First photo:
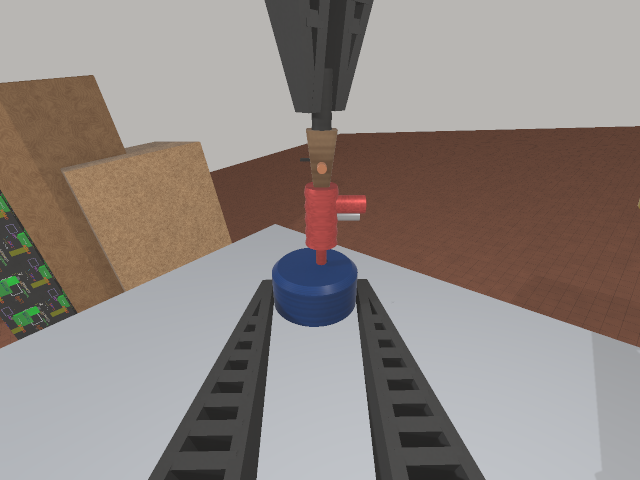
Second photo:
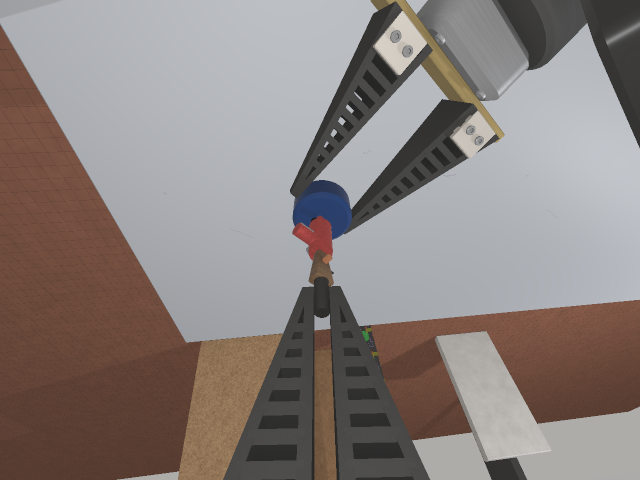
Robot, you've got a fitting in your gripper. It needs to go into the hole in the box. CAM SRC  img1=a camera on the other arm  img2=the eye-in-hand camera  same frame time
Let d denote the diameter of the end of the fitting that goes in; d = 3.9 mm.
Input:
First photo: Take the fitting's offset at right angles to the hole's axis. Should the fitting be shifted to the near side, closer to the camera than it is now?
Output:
No
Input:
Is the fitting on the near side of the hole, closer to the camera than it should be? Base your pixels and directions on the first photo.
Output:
Yes
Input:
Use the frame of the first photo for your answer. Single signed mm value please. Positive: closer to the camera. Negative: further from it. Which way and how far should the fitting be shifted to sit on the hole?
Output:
-3.6
